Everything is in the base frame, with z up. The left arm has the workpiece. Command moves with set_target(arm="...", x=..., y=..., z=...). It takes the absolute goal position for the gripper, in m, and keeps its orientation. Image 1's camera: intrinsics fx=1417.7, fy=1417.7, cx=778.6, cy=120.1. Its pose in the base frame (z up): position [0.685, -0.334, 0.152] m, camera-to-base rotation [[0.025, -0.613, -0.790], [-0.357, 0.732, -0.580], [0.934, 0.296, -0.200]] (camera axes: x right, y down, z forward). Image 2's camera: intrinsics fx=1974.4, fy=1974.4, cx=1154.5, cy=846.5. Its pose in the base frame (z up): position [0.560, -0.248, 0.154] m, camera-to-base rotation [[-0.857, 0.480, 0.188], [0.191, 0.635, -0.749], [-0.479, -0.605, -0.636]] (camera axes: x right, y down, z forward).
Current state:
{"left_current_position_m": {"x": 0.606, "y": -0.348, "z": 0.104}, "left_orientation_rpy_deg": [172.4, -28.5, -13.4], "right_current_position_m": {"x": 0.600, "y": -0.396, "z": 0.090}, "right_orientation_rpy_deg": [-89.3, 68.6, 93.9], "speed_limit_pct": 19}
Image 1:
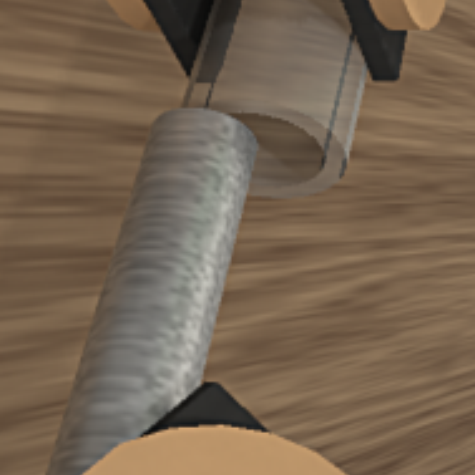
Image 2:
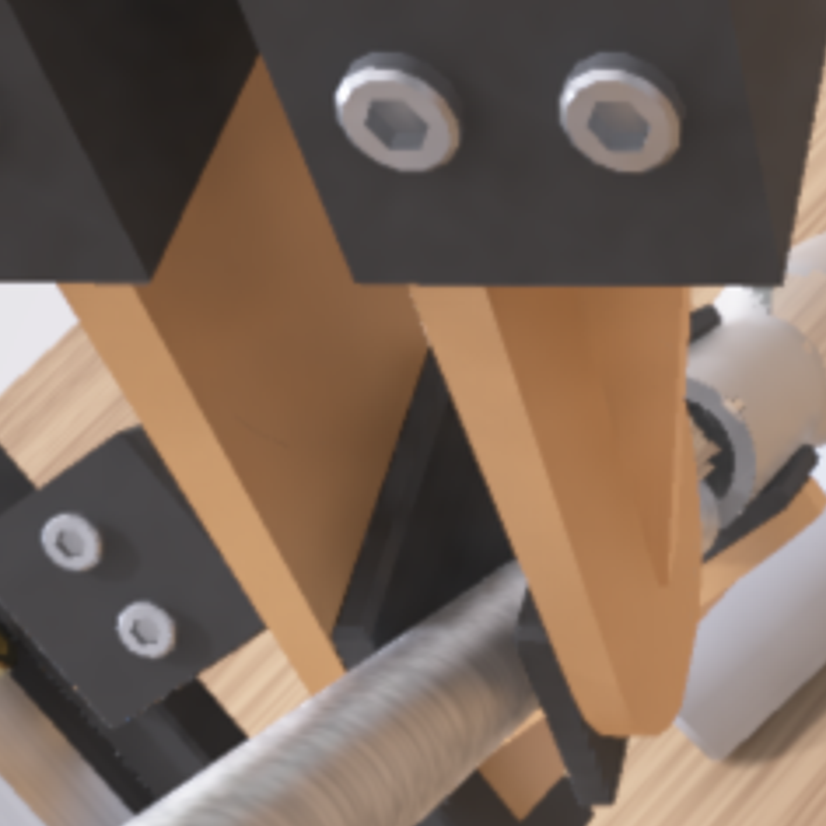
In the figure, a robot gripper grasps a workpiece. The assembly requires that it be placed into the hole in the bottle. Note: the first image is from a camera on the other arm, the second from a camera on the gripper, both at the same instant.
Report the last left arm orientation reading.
[172.4, -28.5, -13.4]
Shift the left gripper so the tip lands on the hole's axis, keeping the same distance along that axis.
set_target(arm="left", x=0.604, y=-0.349, z=0.107)
